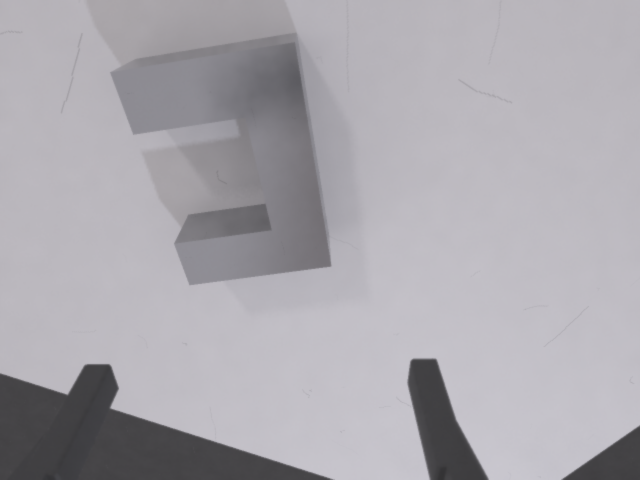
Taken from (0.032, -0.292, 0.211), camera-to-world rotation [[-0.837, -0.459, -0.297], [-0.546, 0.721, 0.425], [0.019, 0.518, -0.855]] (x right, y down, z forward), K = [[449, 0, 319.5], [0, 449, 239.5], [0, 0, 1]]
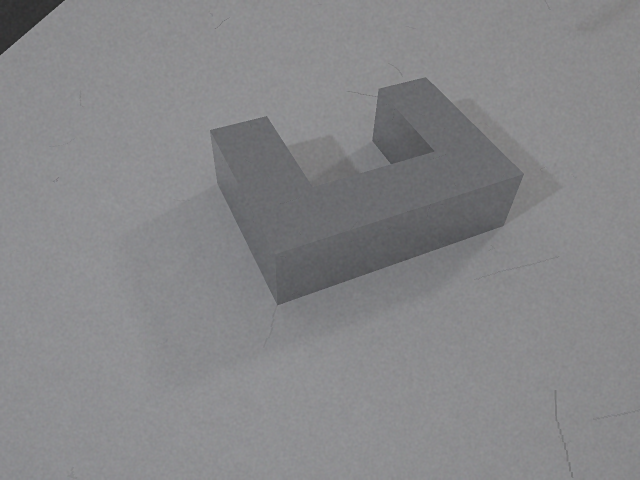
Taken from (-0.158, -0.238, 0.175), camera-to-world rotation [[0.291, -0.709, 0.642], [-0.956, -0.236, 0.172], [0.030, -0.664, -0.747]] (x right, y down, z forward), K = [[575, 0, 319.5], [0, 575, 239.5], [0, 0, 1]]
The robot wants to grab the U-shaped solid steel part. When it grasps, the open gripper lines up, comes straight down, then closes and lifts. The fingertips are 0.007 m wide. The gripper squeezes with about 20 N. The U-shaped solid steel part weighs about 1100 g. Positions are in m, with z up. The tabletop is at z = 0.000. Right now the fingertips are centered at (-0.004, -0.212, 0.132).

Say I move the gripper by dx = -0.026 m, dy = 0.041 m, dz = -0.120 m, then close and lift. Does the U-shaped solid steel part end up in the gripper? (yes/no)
no

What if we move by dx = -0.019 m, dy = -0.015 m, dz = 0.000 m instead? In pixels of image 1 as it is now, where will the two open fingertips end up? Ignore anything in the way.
(212, 368) and (506, 363)
